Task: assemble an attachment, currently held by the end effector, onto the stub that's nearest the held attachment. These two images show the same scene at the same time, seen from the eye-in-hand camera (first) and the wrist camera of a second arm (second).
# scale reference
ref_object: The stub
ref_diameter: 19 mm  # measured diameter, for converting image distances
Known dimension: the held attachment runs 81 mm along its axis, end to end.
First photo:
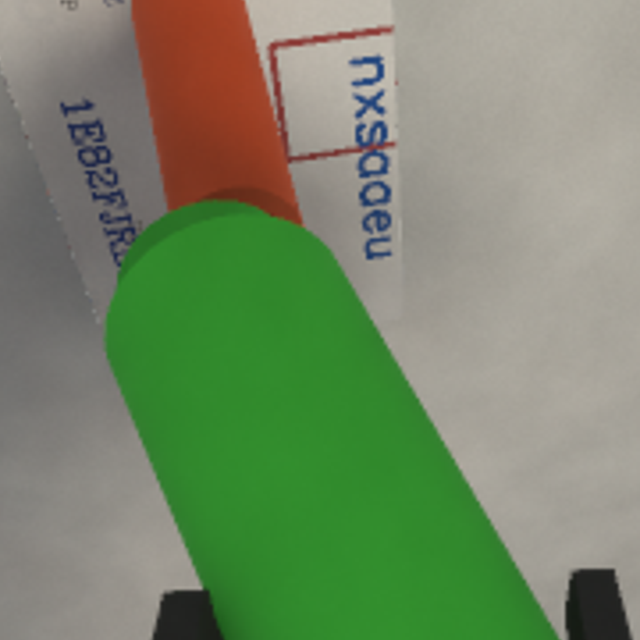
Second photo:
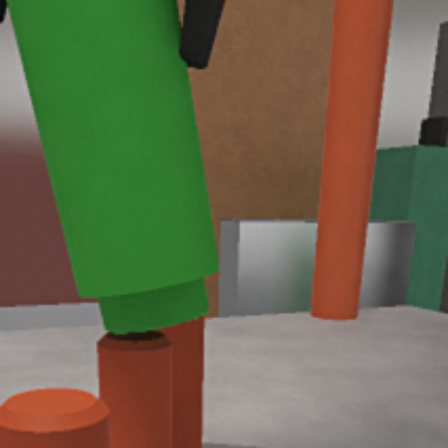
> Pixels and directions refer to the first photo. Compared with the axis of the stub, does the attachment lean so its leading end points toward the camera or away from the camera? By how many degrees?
2° away

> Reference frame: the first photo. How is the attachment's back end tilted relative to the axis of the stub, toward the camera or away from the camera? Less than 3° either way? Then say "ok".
ok

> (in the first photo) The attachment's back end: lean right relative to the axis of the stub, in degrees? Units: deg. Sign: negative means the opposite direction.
11

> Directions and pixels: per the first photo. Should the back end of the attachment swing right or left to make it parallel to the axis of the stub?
left
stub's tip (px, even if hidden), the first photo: (243, 253)
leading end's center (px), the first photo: (209, 283)
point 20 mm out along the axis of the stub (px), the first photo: (266, 356)
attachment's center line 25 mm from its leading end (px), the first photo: (269, 404)
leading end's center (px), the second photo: (157, 319)
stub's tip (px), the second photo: (134, 334)
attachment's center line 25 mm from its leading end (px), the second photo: (135, 213)
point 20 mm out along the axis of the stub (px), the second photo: (133, 251)
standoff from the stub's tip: 4.1 mm
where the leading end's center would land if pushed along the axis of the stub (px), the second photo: (157, 335)
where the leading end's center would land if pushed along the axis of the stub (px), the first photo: (205, 262)

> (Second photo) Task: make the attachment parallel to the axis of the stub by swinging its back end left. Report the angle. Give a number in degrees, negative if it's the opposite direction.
-11
